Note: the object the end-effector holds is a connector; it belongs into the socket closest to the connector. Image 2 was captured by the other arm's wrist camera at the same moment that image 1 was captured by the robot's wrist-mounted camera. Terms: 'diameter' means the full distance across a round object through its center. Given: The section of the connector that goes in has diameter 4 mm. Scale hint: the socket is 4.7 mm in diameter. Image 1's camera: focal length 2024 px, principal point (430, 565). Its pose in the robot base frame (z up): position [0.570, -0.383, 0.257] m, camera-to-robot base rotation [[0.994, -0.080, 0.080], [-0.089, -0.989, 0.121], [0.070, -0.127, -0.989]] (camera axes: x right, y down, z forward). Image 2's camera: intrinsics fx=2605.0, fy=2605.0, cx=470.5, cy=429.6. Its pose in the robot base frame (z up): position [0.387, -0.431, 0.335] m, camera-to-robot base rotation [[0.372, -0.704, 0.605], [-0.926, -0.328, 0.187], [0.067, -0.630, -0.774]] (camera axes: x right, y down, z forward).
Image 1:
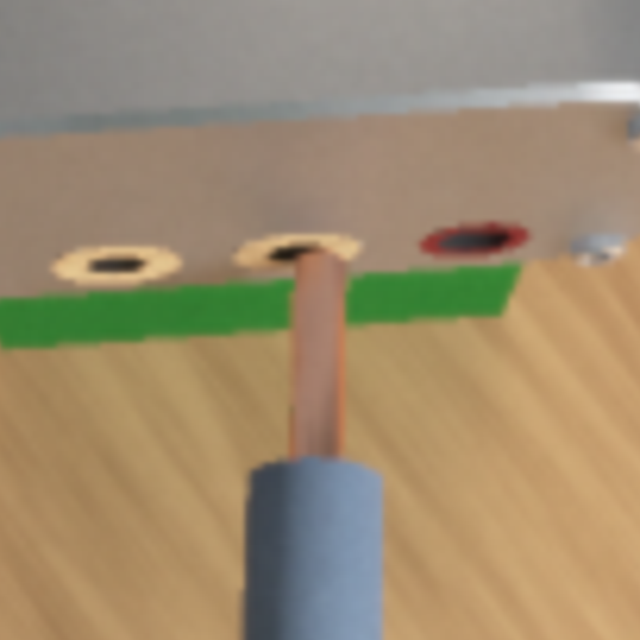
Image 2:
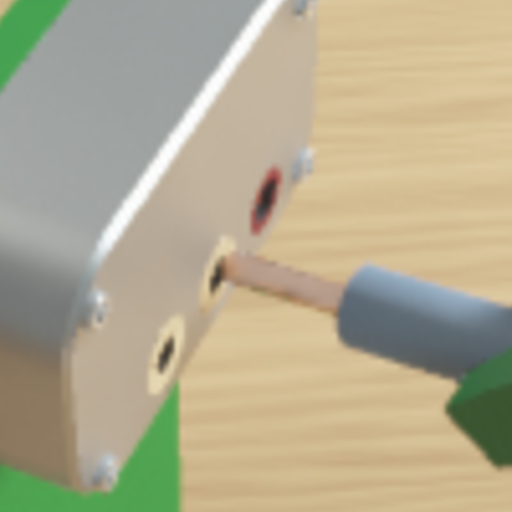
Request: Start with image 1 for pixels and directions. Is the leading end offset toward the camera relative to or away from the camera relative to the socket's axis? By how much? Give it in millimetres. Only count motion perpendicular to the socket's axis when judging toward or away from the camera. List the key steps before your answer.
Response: Image 1: leading end at (320, 255), socket at (297, 252)
Image 2: leading end at (226, 265), socket at (216, 275)
Let g be the gap along the axis, d the offset away from image 1's camera, and s the offset to the right in image 1
s ≈ 1.8 mm
In image 1 it looks 0.4 mm out along the axis: 0.96 g + 0.27 d = 0.4
In image 2 it looks -1.5 mm across the axis (down is positive): 0.61 d - 0.79 s = -1.5
Solving: g = 0.5 mm, d = -0.1 mm
Final answer: 0.1 mm toward
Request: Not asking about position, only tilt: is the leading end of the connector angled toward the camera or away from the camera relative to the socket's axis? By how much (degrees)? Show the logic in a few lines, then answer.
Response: If it were straight, the connector would be seen about 74° from end-on
It's seen about 64° from end-on
Its rear end leans 74 - 64 = 10° toward the camera, so its leading end points away from the camera
Final answer: 10° away
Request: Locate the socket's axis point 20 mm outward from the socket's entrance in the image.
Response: (318, 515)
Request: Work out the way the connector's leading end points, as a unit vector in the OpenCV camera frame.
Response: [0.01, -0.95, 0.30]
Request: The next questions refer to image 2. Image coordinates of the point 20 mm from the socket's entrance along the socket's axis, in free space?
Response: (373, 330)
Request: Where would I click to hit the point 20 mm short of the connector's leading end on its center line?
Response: (373, 310)
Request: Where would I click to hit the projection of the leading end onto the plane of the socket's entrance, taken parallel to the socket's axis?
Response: (223, 264)
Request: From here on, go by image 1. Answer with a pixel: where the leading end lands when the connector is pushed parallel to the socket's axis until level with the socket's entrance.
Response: (320, 249)
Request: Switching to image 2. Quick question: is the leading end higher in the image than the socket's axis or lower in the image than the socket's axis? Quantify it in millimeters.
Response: 1.5 mm higher
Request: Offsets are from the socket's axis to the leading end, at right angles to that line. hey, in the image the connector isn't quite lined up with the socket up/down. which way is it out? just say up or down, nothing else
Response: up
